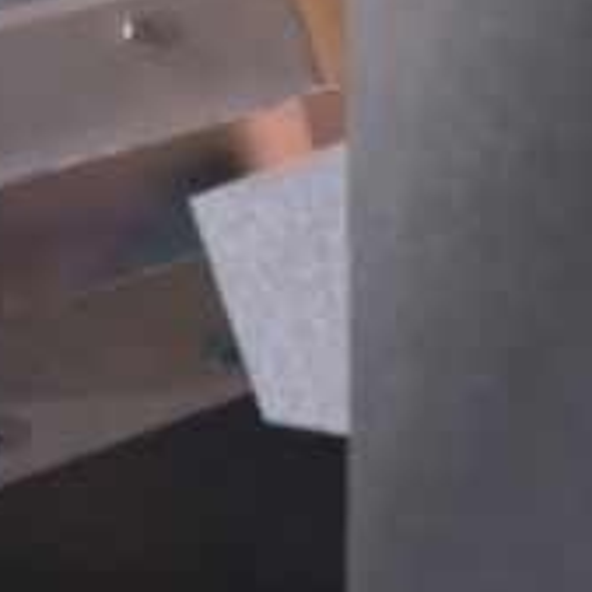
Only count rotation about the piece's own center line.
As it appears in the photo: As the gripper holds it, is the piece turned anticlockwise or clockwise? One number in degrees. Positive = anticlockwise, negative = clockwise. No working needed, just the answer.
19.6

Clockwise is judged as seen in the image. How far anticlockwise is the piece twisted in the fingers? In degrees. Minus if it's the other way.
19.6

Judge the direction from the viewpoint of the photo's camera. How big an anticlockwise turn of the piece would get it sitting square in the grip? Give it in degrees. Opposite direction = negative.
-19.6

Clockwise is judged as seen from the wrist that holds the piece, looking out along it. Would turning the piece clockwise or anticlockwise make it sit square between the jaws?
Clockwise
